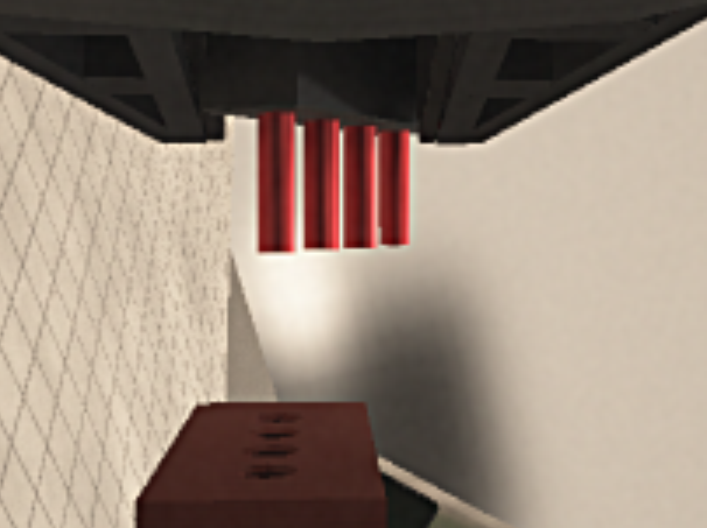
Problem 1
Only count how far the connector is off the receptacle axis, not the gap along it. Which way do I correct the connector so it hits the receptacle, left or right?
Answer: left
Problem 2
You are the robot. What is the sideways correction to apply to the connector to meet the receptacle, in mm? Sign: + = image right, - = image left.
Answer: -6 mm
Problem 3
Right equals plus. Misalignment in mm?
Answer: 6 mm
